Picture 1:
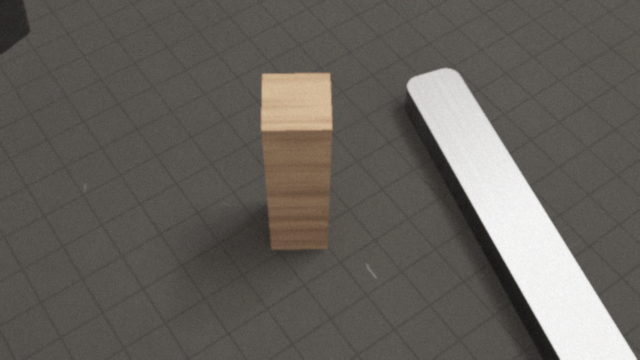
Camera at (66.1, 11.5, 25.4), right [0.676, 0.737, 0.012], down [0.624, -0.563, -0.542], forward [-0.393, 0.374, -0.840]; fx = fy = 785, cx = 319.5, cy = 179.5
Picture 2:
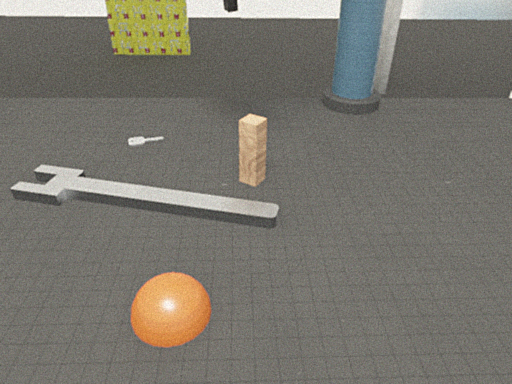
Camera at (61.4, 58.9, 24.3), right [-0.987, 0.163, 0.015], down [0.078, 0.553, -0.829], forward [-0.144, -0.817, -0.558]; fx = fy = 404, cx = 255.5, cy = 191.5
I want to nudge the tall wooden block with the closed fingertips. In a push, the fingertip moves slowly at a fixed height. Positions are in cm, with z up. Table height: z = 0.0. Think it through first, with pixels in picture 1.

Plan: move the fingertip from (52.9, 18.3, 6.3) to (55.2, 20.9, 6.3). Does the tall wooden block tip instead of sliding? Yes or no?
Center of mass: (297, 169)
Path: (185, 121) to (298, 120)
The push is 6.3 cm up, and the edge of the base is 1.0 cm past the center of mass.
Tipping takes table friction over about 0.2, and most tables have more.
Answer: Yes
